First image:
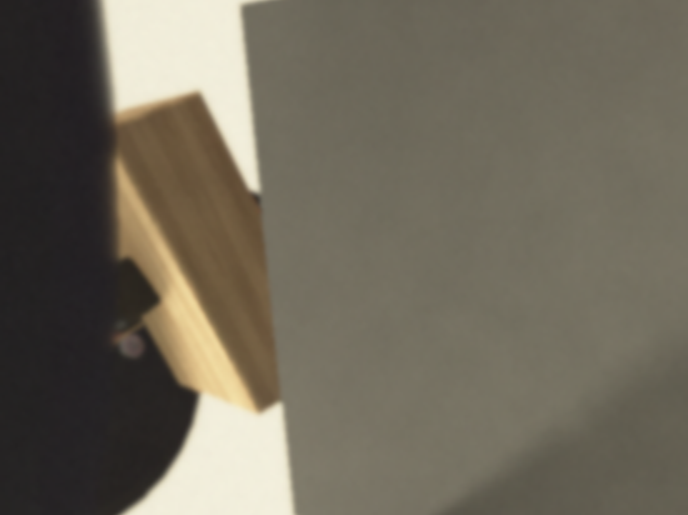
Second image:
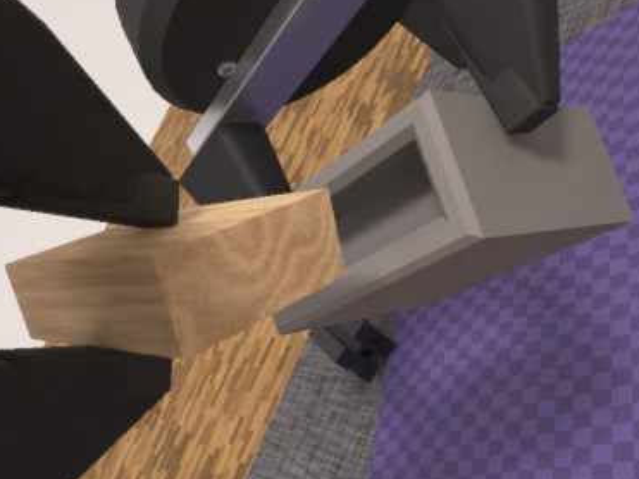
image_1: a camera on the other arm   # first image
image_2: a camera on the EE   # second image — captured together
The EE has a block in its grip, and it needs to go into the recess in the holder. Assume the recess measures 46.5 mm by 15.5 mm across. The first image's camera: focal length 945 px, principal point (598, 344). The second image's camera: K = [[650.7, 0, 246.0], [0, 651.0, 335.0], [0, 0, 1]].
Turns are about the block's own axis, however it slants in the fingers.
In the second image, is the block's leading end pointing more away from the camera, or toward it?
away
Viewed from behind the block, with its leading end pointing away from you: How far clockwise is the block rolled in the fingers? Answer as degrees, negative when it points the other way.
-2
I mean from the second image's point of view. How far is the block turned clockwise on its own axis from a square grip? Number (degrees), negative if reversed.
-2
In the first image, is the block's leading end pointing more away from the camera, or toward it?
toward
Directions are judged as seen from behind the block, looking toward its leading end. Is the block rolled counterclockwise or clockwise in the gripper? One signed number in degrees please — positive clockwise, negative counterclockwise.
-2
